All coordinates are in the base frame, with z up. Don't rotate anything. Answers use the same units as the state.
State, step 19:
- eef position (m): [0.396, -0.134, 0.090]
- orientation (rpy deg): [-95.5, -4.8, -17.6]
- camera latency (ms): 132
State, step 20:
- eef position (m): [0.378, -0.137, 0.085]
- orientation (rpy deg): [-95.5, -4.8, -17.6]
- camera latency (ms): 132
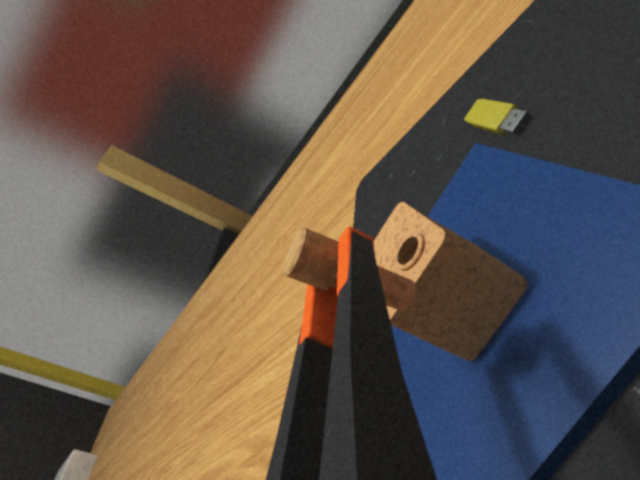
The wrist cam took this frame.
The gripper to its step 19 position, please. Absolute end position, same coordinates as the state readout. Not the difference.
[0.396, -0.134, 0.090]
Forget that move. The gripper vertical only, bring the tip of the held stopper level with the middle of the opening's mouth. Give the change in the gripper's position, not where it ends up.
[0.000, 0.000, -0.005]
